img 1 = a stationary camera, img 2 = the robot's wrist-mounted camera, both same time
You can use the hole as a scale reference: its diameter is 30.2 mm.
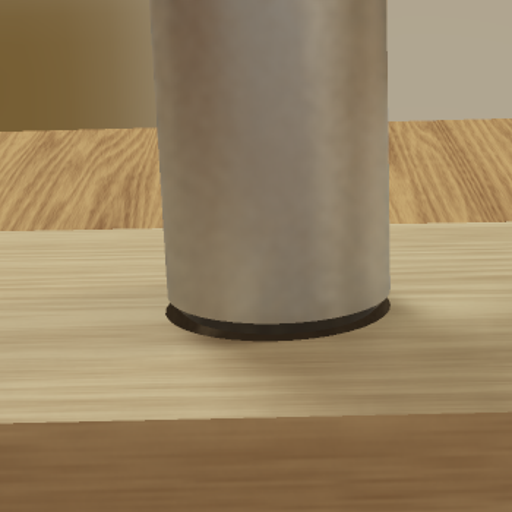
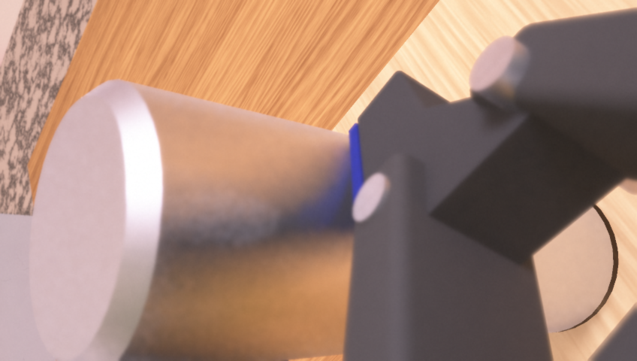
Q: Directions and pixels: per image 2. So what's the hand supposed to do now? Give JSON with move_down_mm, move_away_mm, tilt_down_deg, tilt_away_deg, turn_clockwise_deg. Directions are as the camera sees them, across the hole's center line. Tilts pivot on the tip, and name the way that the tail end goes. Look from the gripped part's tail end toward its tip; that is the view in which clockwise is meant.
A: {"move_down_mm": -0.2, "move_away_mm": 0.1, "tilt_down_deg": 0, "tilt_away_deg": 0, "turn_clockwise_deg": 0}

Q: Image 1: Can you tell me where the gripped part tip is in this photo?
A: (279, 305)

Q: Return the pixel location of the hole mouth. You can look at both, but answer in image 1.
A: (278, 306)

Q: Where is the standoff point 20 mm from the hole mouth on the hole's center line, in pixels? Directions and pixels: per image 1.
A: (272, 159)

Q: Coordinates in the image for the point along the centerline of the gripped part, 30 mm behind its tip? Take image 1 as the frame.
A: (271, 80)

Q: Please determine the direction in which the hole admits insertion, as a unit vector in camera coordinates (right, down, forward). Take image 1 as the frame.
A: [0.01, 0.93, 0.36]

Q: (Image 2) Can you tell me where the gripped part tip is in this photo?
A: (541, 256)

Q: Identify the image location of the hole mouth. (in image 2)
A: (541, 256)

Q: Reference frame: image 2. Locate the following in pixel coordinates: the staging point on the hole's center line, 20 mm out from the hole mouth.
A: (486, 252)

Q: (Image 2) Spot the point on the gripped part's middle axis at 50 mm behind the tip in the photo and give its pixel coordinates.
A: (373, 245)

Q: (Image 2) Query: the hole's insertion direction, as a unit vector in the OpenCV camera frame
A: [0.75, 0.12, 0.65]

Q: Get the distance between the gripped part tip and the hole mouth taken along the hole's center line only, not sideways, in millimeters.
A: 0.2 mm

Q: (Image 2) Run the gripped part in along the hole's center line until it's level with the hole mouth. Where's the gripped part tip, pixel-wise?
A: (541, 256)

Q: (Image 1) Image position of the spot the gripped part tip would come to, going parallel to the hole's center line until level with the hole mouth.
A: (280, 306)
